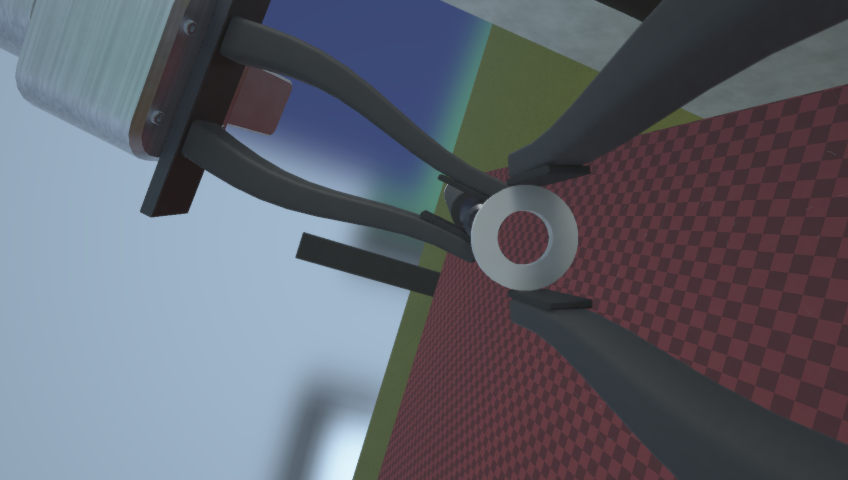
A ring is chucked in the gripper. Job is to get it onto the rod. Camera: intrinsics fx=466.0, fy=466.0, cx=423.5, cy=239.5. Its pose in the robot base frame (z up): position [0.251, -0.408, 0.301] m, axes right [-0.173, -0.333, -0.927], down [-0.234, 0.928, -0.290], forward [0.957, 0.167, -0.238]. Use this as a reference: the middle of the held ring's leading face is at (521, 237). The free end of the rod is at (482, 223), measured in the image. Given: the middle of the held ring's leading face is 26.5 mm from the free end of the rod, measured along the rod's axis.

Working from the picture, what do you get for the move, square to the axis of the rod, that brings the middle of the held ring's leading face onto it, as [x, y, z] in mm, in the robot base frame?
[1.7, 2.2, 8.6]
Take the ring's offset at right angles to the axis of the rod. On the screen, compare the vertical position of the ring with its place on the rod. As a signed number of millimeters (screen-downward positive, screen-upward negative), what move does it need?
-1 mm
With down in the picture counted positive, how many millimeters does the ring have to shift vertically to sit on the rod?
-1 mm
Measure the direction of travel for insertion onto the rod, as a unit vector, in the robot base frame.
[0.98, 0.00, -0.20]
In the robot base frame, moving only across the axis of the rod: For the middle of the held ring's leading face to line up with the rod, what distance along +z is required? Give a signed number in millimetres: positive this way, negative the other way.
+9
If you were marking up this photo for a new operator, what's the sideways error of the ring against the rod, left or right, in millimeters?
Right, 9 mm
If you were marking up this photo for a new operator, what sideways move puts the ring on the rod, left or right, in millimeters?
Left, 9 mm
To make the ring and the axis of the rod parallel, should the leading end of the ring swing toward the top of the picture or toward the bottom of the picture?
Up
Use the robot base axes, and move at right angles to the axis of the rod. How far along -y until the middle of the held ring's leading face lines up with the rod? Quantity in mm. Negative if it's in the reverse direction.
-2
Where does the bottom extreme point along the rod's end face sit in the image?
(482, 237)
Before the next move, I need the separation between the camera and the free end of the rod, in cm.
17.1 cm
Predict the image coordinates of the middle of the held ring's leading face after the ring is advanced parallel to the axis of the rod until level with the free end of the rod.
(507, 225)
